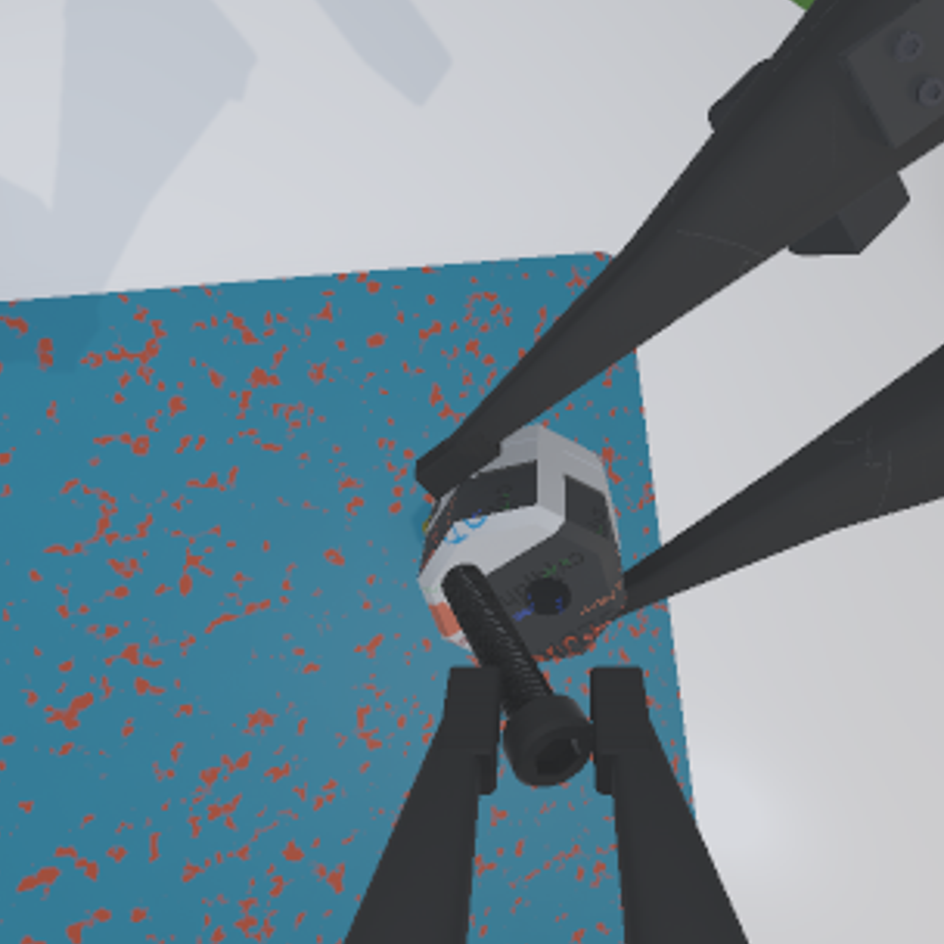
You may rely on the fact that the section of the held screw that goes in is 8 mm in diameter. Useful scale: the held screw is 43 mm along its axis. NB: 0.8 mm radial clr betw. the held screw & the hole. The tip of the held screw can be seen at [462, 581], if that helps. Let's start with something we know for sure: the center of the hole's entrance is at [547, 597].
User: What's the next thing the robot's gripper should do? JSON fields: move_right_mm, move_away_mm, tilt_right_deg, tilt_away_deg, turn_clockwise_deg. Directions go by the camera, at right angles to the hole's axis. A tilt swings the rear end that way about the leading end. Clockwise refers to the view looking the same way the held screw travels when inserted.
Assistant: {"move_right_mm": 16.0, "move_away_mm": 12.9, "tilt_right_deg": -22, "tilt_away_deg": 4, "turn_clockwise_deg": 0}
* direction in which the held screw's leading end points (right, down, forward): [-0.38, -0.43, 0.82]
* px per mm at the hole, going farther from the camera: 4.0
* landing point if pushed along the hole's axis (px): [467, 539]
